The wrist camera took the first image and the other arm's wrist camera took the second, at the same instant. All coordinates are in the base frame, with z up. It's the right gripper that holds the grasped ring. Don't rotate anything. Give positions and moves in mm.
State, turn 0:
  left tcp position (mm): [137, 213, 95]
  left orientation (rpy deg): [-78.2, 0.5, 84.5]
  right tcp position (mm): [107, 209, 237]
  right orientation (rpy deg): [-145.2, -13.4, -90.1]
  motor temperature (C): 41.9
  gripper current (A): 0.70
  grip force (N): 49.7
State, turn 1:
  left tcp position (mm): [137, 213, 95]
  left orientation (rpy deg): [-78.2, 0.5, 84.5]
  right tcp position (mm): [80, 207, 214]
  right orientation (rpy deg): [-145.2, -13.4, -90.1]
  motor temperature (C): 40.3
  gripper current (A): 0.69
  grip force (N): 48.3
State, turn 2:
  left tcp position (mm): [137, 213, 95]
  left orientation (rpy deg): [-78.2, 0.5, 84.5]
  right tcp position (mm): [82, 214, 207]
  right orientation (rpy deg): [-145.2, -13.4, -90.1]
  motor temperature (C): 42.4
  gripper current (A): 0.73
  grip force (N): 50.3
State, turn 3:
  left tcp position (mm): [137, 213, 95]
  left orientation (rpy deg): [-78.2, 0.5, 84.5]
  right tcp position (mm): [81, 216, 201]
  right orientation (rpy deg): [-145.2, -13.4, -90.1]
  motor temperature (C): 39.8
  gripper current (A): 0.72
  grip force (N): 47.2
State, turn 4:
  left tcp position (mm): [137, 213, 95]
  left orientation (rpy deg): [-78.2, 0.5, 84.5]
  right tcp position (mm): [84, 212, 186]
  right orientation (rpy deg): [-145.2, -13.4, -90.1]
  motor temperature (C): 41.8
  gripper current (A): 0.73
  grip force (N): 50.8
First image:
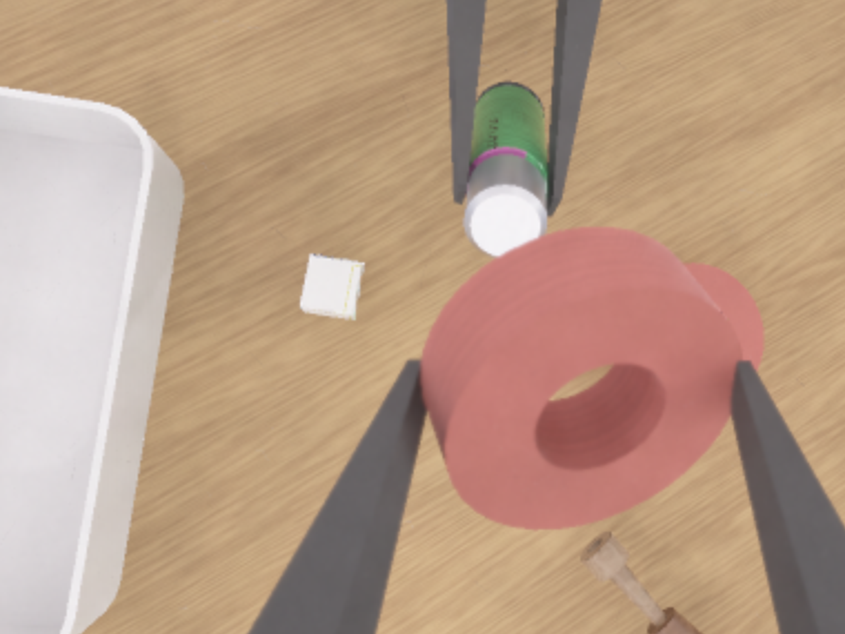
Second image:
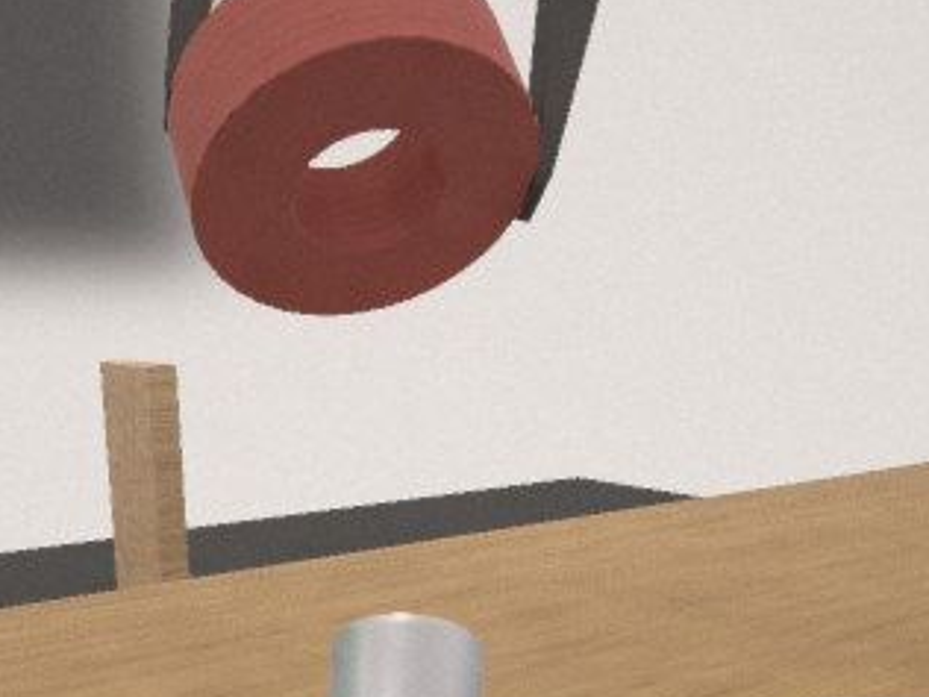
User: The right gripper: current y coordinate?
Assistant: 212
